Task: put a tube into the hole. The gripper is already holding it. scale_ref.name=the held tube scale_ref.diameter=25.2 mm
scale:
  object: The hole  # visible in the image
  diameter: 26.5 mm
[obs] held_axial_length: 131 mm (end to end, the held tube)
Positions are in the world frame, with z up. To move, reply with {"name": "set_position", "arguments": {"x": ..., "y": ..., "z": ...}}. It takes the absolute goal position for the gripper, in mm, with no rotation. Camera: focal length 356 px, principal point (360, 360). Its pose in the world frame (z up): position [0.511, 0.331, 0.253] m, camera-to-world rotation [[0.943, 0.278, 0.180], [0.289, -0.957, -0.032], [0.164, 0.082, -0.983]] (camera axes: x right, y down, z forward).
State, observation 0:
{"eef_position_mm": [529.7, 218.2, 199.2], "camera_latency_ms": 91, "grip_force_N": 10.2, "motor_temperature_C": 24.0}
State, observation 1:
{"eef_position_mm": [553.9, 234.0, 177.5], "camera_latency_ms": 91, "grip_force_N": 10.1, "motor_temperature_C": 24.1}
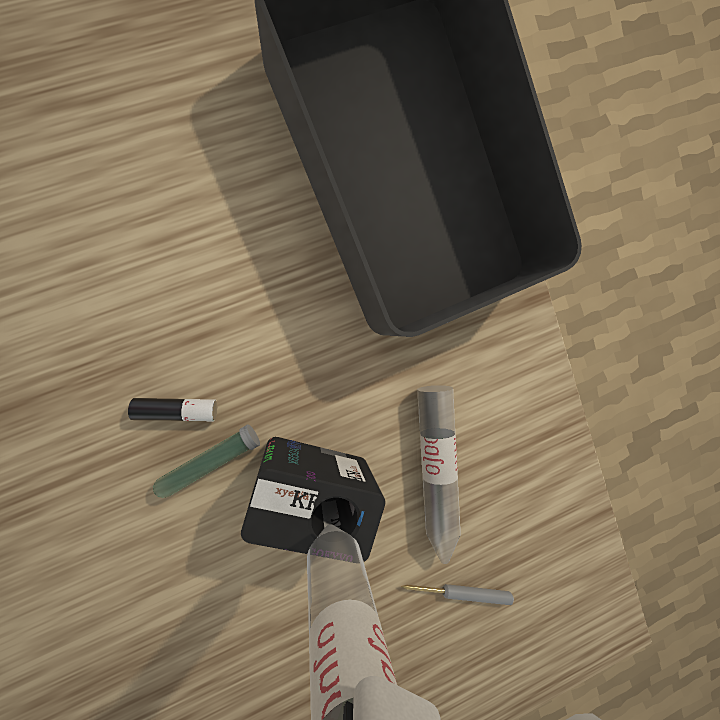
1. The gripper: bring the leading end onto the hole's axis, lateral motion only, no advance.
{"name": "set_position", "arguments": {"x": 557.9, "y": 233.3, "z": 177.5}}

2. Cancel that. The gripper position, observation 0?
[529.7, 218.2, 199.2]
